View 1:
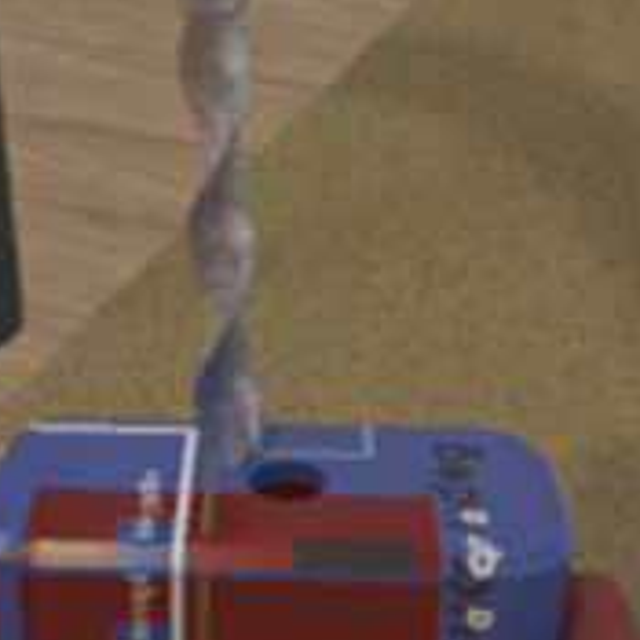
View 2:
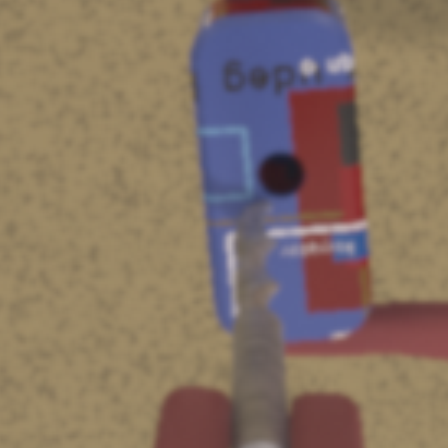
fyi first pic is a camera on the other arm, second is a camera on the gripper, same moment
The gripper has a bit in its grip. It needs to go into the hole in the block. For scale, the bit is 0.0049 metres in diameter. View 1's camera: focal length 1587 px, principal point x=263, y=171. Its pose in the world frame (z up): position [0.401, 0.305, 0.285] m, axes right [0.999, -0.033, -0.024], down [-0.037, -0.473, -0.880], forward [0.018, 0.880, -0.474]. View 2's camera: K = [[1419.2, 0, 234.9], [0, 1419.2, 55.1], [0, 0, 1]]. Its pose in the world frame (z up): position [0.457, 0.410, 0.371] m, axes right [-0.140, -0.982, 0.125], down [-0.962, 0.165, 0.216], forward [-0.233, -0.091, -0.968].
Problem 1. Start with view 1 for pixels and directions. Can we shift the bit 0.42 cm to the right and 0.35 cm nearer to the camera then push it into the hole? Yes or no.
No. Swing the bit's back end 2° to the right, pivoting on its leading end. Then make that move, and push it straight in.
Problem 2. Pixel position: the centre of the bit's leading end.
x=228, y=451
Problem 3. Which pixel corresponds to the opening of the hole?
x=287, y=480
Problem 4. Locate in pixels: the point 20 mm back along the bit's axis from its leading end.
x=218, y=191
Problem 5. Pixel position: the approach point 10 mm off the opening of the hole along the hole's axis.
x=291, y=350
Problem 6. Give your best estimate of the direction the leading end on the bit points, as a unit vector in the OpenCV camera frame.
[0.03, 0.94, 0.35]
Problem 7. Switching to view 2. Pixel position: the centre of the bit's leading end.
x=254, y=212
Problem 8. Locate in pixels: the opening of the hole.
x=281, y=174
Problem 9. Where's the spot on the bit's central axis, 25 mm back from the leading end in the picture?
x=256, y=297
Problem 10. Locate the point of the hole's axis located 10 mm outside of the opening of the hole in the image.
x=281, y=199
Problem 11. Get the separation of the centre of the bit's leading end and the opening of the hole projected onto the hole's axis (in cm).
0.02 cm
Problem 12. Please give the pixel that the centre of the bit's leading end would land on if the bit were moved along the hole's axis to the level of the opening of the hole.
x=255, y=211
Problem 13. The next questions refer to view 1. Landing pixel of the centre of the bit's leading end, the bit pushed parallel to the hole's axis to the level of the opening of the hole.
x=228, y=454
